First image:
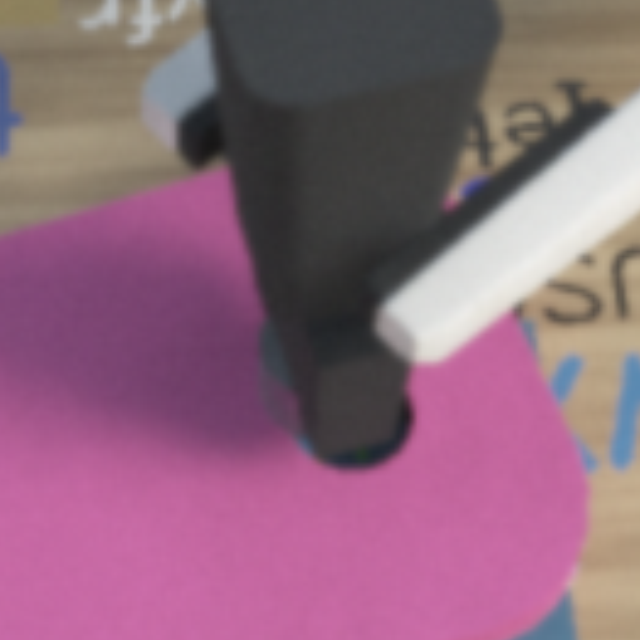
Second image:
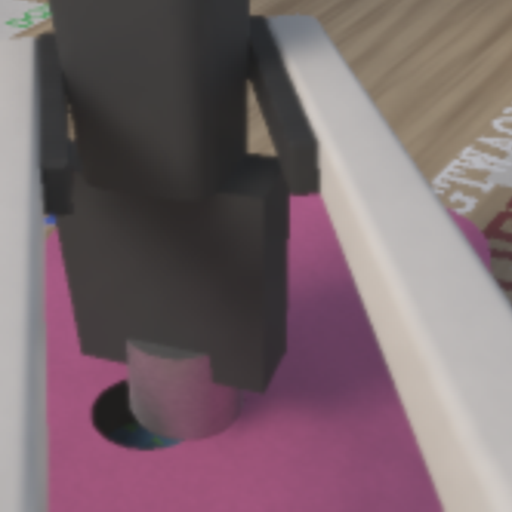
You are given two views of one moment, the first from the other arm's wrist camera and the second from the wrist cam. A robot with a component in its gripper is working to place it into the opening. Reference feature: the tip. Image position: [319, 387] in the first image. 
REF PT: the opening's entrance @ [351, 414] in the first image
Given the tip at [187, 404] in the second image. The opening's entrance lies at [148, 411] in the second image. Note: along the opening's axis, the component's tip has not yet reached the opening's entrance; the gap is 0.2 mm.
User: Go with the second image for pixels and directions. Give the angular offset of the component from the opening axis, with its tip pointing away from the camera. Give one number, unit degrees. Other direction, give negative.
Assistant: 0
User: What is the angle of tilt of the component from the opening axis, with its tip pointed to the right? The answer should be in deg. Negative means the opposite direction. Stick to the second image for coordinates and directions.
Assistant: 0
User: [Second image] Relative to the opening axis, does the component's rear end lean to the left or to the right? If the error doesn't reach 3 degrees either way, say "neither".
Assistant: neither
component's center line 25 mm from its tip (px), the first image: [328, 247]
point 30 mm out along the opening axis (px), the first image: [367, 245]
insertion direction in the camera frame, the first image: [-0.01, 0.51, 0.86]
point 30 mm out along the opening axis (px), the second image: [122, 129]
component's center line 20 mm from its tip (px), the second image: [171, 219]
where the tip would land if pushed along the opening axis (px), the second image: [187, 406]
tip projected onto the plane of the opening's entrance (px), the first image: [319, 388]
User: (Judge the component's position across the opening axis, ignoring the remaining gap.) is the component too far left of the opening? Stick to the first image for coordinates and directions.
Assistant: yes
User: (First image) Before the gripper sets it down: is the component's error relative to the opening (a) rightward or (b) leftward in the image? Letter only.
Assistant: b
